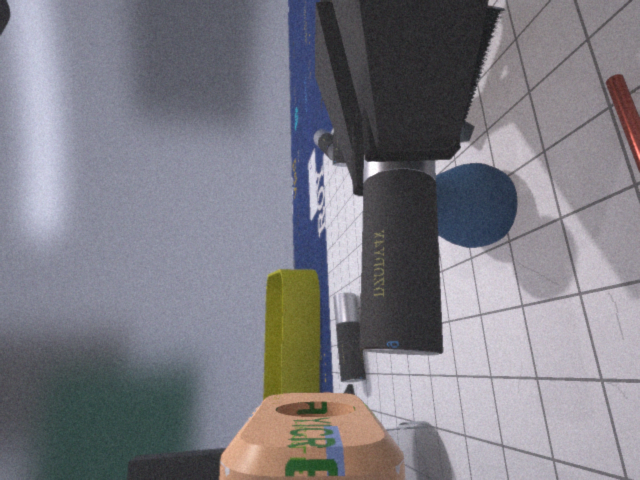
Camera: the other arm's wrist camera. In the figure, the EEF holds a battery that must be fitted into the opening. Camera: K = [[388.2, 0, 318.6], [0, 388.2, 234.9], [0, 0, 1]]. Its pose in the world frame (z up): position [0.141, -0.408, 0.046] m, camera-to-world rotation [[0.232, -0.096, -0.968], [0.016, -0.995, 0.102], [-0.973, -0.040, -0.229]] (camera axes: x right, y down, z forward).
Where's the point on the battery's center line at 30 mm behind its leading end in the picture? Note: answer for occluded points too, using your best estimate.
[399, 195]
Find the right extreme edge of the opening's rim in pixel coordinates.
[356, 409]
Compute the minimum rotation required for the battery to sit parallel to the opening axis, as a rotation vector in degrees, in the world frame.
[5, 1, -4]
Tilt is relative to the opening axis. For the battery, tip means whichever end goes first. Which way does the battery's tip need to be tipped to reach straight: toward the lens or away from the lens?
Away from the lens, by 5°.
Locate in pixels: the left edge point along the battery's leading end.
[359, 350]
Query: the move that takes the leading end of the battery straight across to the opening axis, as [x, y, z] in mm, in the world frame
[-9.2, -1.2, 13.1]
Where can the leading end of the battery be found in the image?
[400, 352]
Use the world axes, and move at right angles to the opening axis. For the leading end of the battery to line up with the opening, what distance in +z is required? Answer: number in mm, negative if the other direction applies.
13.1
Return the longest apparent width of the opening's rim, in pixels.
81 px
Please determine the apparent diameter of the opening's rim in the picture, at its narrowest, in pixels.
15 px
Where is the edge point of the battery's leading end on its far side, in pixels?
[396, 354]
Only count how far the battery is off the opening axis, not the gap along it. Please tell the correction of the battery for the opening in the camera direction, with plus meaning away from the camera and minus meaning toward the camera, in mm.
+4.6 mm
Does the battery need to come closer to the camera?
No.
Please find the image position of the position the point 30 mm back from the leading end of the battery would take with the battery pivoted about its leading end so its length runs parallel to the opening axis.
[391, 190]
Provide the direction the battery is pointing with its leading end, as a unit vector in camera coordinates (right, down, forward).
[-0.06, 0.94, -0.32]
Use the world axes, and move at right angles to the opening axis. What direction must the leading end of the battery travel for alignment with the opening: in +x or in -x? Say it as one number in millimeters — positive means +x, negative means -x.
-9.2
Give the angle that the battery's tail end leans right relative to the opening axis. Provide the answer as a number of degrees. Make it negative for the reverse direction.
3
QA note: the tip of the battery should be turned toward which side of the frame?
Right
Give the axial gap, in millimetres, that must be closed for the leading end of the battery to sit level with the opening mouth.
10.0 mm
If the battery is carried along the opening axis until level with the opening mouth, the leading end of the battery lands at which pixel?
[403, 414]
